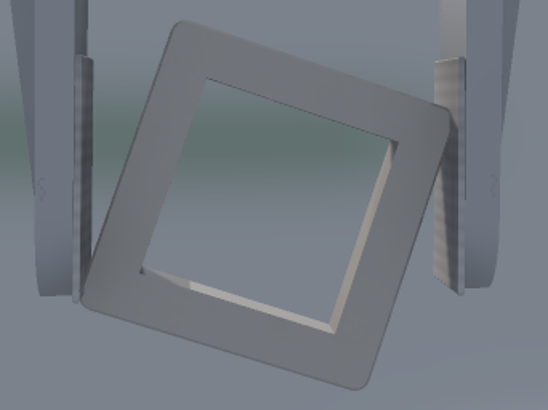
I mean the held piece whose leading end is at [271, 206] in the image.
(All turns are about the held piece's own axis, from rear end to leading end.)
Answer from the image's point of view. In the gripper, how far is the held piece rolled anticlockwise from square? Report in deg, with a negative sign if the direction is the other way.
-18

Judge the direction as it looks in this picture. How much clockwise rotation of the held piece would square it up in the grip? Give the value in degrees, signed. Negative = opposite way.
-18

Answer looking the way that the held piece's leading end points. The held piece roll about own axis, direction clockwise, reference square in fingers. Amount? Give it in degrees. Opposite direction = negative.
-18

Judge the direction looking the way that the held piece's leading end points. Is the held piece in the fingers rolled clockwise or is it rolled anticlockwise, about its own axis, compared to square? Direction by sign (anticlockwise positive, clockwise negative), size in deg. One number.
18
